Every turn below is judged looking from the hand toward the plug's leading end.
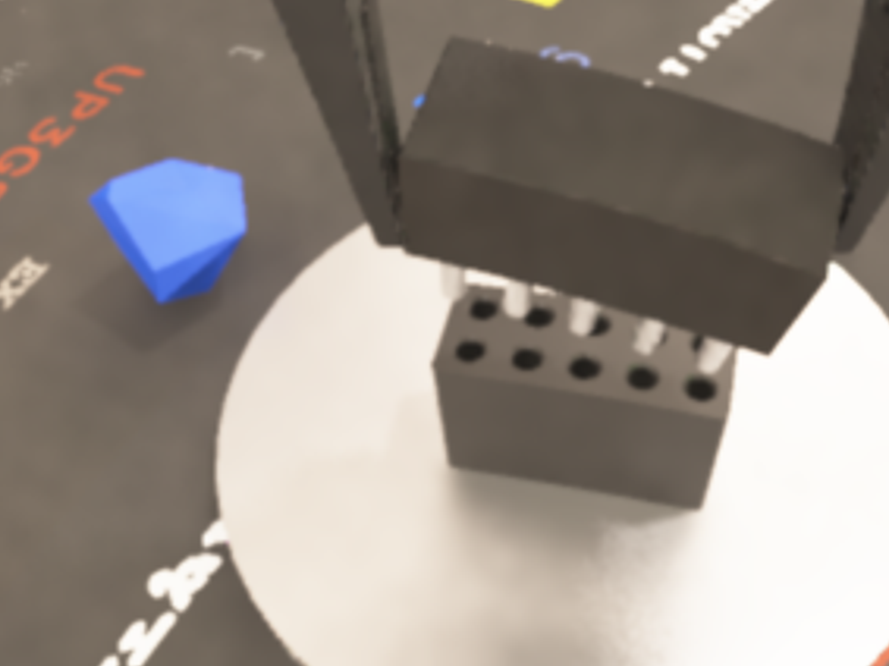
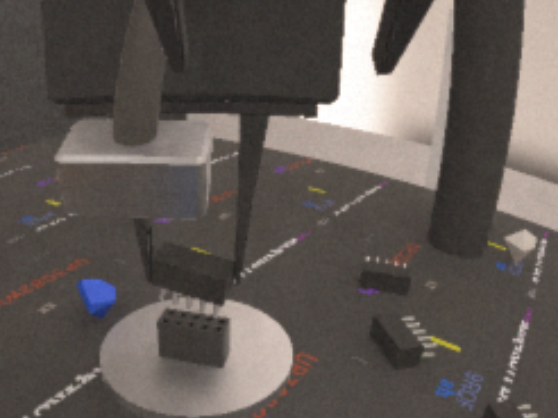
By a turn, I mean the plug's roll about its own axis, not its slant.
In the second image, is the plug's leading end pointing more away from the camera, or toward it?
Away
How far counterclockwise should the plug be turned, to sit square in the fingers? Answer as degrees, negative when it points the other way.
16
